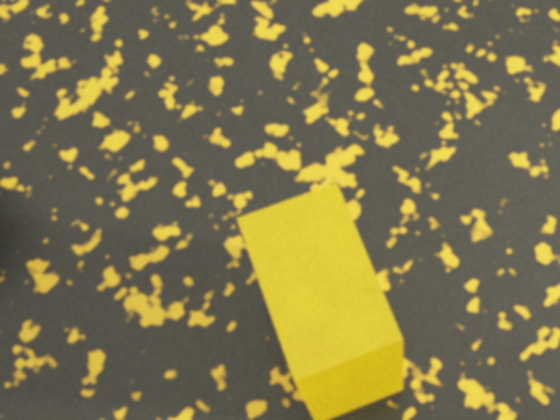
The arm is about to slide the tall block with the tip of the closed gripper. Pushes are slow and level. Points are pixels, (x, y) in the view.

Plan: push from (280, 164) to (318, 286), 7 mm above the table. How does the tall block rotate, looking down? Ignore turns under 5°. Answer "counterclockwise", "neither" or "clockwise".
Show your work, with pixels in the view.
In the view, it goes mostly down.
The center of mass is at (325, 309). Projected to the push's height, it's at (331, 330).
The push's line passes through the center of mass.
Pushing down, through the center of mass, slides it with almost no turn.
Answer: neither
